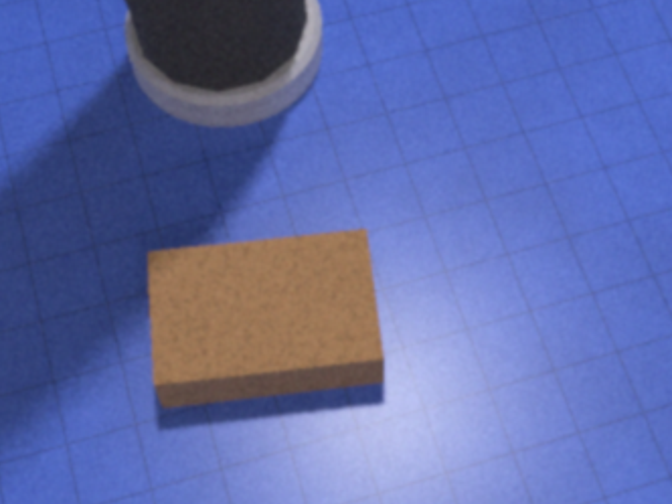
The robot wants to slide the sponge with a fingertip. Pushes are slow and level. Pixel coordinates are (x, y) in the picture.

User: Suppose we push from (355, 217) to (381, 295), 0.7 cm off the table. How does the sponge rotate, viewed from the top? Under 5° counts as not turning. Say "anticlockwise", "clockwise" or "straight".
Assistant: clockwise
